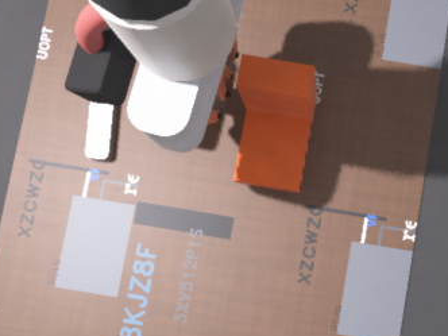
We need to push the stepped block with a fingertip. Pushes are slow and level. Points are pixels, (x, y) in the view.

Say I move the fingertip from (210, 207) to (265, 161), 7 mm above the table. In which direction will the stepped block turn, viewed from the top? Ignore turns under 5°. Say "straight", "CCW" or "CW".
CCW
